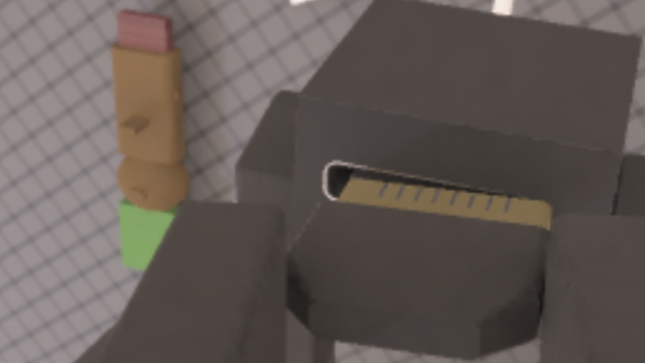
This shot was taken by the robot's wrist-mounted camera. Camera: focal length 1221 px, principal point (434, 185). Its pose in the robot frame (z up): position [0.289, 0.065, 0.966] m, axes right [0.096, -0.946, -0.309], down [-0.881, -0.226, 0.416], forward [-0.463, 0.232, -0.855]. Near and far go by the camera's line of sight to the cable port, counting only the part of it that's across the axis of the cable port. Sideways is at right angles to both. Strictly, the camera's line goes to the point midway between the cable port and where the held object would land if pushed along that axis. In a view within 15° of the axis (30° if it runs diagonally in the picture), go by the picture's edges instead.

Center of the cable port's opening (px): (428, 198)
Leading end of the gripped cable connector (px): (448, 204)
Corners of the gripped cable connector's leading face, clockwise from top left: (347, 176), (552, 201), (550, 232), (347, 206)
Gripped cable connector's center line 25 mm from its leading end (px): (400, 316)
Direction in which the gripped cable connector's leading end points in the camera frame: [0.21, -0.45, 0.87]
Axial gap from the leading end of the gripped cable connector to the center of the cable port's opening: 0.8 mm
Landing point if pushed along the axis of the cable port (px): (449, 201)
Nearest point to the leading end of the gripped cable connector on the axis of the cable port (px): (426, 201)
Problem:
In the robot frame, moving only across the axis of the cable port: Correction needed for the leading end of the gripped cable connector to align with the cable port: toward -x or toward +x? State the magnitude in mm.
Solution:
-x, 0.1 mm
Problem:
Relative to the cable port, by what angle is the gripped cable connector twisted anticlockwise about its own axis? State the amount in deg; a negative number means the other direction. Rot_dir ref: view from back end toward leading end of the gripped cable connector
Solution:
4
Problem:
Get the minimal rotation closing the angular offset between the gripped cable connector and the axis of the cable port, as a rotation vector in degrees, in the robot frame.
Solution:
[0, 0, 0]
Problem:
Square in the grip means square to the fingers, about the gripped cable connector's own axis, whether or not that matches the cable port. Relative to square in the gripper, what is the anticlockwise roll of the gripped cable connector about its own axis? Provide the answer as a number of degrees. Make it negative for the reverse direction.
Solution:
1
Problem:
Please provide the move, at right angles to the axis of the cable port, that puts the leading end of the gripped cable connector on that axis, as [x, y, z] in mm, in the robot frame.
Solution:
[-0.1, 2.6, 0.3]
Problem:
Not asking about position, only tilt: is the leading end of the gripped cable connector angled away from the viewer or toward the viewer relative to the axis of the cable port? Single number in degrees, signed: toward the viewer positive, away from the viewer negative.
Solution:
0
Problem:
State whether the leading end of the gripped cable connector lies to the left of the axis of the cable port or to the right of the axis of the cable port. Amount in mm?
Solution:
Right, 2.5 mm
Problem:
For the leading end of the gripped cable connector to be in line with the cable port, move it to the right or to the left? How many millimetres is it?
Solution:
Left, 2.5 mm
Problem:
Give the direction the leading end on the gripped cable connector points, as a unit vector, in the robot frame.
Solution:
[0.01, 0.11, -0.99]
